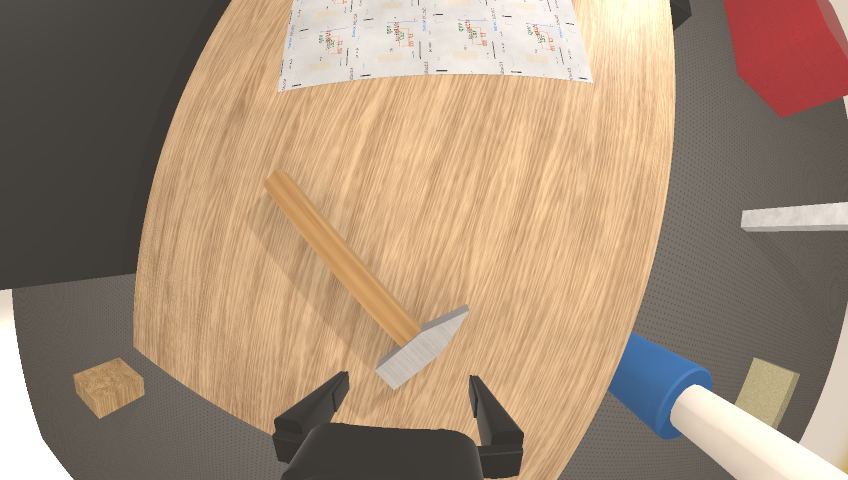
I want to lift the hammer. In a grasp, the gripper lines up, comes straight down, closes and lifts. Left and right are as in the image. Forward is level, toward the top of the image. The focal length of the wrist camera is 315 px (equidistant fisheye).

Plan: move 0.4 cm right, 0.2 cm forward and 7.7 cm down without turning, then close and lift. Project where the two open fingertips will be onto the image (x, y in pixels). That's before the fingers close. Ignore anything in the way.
(377, 336) and (463, 338)

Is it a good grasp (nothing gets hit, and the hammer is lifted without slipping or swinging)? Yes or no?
Yes

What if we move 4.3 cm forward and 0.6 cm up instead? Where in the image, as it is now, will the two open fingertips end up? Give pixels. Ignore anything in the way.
(342, 310) and (472, 313)

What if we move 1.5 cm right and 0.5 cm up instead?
(373, 386) and (497, 386)

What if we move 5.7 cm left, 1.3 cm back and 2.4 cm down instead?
(282, 373) and (376, 383)

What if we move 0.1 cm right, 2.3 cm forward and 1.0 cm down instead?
(353, 338) and (470, 340)

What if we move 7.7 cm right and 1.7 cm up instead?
(490, 397) and (606, 384)

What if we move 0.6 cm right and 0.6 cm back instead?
(359, 389) and (478, 392)

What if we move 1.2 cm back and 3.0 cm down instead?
(361, 377) and (463, 380)
